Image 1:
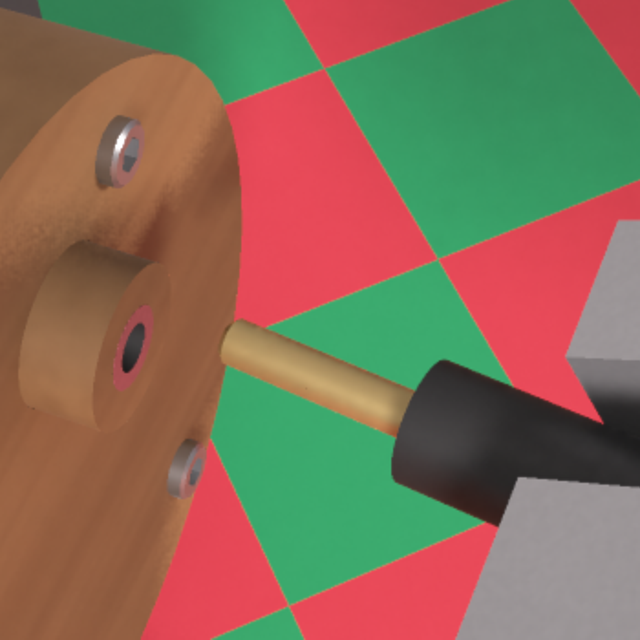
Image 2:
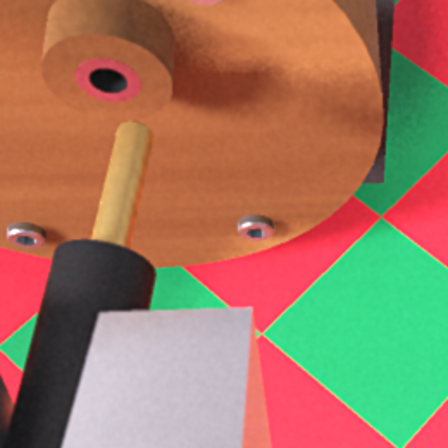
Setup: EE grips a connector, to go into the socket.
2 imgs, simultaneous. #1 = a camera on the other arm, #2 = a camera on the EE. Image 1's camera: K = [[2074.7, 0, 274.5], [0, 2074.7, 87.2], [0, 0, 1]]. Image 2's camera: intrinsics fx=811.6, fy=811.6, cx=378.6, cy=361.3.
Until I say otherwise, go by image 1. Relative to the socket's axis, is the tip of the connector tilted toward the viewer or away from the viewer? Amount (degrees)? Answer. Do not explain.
4.9° away
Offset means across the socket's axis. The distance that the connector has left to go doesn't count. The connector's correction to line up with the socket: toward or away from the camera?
Toward
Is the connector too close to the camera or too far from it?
Too far
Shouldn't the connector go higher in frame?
No
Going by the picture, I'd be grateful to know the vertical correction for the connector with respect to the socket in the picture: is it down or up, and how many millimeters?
Down, 3.0 mm
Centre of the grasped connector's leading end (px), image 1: (227, 338)
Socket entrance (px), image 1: (133, 347)
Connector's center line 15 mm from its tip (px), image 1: (388, 406)
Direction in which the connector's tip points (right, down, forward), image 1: [-0.86, -0.31, 0.40]
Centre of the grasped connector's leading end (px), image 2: (137, 129)
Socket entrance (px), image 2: (108, 80)
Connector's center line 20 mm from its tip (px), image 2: (102, 282)
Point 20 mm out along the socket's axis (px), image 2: (95, 229)
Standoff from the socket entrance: 6.9 mm
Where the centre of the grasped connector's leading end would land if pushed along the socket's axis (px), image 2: (140, 81)
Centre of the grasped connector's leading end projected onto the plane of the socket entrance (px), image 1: (152, 314)
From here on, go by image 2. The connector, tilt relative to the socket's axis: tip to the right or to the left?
Right
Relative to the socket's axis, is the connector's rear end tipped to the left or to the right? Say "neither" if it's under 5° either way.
Left
